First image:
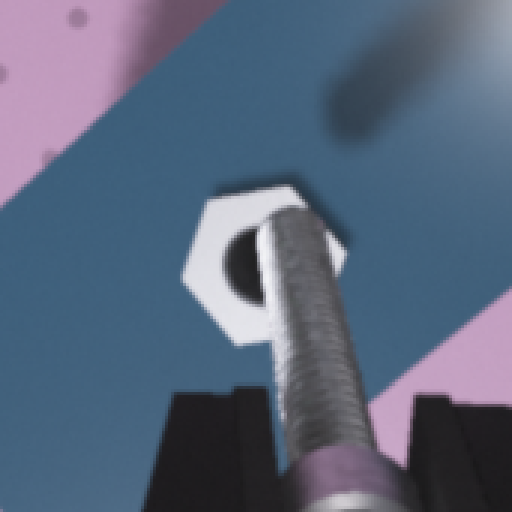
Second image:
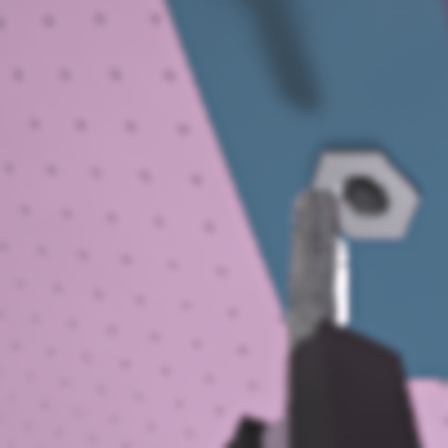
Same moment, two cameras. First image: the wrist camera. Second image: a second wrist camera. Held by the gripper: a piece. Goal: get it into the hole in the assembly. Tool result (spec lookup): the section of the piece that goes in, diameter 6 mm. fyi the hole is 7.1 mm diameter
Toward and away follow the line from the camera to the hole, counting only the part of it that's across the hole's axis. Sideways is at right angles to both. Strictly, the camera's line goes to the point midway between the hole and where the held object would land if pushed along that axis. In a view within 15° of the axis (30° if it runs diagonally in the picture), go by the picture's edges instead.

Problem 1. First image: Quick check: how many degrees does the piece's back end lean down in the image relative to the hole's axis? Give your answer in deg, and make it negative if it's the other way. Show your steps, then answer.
Tip at (292, 235)
30 mm back along its center line: (327, 424)
If it were straight, that would be at (214, 302)
The difference has a component of 122.1 px down in the image
At about 15.01 px/mm, that's 122.1 / 15.01 = 8.1 mm
Its back end leans asin(8.1 / 30) = 16° that way, so its tip points up in the image
Answer: +16
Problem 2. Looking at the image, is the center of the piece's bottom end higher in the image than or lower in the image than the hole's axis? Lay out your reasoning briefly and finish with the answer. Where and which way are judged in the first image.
Tip at (292, 235), hole at (262, 266)
Gap along the axis ≈ 11.0 mm
Pushed straight in, it lands at (312, 217)
Its miss has a component of 50.5 px up in the image
Scale that way ≈ 10.79 px/mm
Offset = 50.5 / 10.79 = 4.7 mm
Answer: Higher
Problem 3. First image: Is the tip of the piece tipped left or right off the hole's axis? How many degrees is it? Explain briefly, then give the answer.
Tip at (292, 235)
30 mm back along its center line: (327, 424)
If it were straight, that would be at (214, 302)
The difference has a component of 107.9 px right
At about 14.88 px/mm, that's 107.9 / 14.88 = 7.3 mm
Its back end leans asin(7.3 / 30) = 14° that way, so its tip points left
Answer: 14° left
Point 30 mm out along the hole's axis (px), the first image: (185, 334)
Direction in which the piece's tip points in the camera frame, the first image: [-0.01, -0.32, 0.95]
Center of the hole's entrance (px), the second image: (363, 197)
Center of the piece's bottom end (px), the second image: (317, 205)
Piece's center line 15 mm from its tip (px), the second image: (315, 279)
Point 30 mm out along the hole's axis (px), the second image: (276, 350)
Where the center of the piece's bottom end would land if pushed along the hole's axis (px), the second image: (348, 156)
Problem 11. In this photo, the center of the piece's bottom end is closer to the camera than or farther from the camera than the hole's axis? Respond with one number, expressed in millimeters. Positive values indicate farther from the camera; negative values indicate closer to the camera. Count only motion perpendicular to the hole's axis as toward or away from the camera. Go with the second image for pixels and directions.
-4.9
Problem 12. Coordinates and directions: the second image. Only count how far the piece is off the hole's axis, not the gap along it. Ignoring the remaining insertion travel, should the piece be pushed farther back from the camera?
Yes.
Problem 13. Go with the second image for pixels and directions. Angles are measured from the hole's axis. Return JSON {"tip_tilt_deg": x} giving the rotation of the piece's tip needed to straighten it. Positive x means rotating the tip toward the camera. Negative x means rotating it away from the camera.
{"tip_tilt_deg": 14}
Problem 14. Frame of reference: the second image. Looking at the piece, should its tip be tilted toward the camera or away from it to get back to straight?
toward
